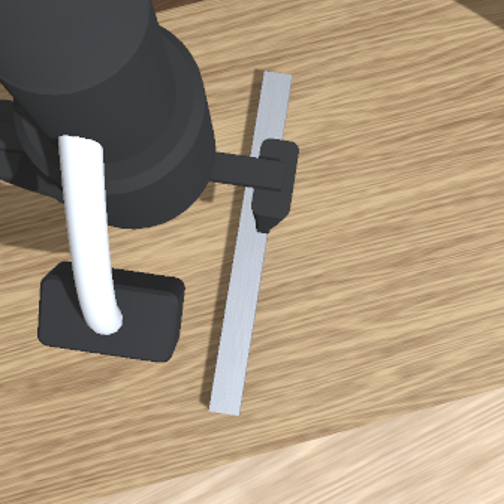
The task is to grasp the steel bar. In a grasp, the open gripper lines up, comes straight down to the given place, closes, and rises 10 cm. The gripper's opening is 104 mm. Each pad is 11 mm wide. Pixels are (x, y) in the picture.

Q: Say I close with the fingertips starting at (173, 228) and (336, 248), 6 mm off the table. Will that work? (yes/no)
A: yes
